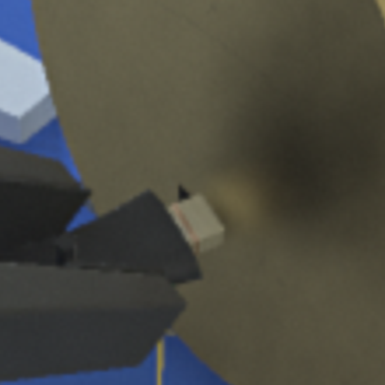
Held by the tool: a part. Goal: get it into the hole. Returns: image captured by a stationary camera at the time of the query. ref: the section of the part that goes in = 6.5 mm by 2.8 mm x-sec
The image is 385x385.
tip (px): [212, 218]
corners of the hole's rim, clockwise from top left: [179, 184], [209, 210], [208, 230], [178, 203]
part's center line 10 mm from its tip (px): [144, 246]
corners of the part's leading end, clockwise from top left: [201, 193], [224, 229], [223, 242], [200, 206]
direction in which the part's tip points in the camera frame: [0.88, -0.41, 0.24]

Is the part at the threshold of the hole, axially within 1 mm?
yes
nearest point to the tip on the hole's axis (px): [189, 208]
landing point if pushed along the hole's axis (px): [216, 216]

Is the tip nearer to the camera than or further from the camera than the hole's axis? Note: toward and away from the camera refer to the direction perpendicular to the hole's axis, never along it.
nearer

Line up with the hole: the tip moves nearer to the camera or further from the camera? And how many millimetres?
further, 4.7 mm

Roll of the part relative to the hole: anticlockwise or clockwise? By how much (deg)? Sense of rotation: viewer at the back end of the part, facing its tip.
Can't tell exactly from this view: probably between 22.0° clockwise and 11.0° anticlockwise. A closer look or another angle would help.

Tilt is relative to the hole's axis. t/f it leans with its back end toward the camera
false

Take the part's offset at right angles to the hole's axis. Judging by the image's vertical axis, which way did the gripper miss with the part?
Down

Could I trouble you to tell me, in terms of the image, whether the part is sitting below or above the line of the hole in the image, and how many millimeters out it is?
Below, 2.3 mm

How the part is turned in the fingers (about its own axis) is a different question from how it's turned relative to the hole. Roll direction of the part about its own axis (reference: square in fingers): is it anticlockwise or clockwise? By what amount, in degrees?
Hard to tell from this view: probably between 9.0° clockwise and 23.0° anticlockwise. A closer look or another angle would help.
